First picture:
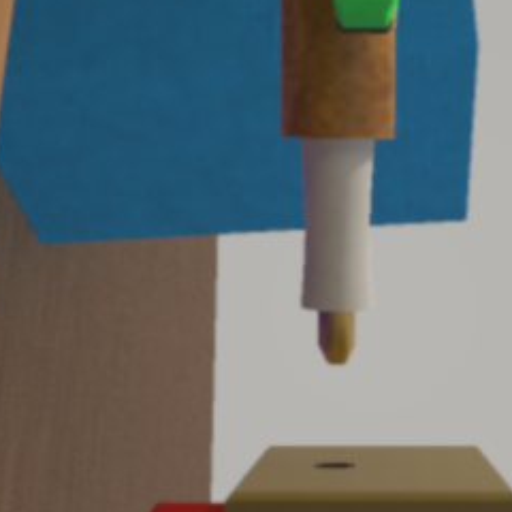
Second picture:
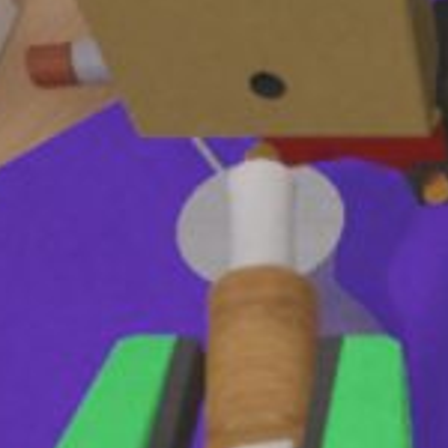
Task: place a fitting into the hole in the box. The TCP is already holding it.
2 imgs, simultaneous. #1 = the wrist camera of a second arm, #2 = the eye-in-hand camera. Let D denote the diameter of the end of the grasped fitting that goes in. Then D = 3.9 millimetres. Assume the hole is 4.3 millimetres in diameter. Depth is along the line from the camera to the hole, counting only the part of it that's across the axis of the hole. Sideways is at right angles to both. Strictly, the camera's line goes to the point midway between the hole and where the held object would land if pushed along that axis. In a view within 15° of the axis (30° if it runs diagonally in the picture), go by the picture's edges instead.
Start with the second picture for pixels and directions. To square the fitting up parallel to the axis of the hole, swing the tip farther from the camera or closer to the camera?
closer
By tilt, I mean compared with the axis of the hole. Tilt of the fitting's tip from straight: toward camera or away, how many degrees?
Away, 4°
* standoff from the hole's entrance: 11 mm
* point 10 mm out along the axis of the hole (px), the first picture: (334, 370)
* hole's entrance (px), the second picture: (267, 86)
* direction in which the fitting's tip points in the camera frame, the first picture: [-0.01, 0.99, 0.15]
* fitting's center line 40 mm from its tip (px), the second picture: (265, 430)
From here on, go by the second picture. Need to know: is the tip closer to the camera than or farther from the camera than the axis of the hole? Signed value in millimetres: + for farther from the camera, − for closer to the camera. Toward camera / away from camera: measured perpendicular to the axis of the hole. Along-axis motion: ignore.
-1
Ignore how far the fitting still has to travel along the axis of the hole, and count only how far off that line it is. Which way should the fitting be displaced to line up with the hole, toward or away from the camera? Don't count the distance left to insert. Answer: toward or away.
away
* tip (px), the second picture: (262, 147)
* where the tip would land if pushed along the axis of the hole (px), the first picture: (336, 466)
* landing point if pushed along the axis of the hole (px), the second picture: (275, 84)
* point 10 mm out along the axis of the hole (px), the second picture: (255, 144)
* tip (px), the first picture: (336, 363)
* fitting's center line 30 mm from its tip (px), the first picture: (337, 70)
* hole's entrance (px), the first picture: (334, 465)
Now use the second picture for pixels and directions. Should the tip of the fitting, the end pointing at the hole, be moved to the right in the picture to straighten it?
Yes
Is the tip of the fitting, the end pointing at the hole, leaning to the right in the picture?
No
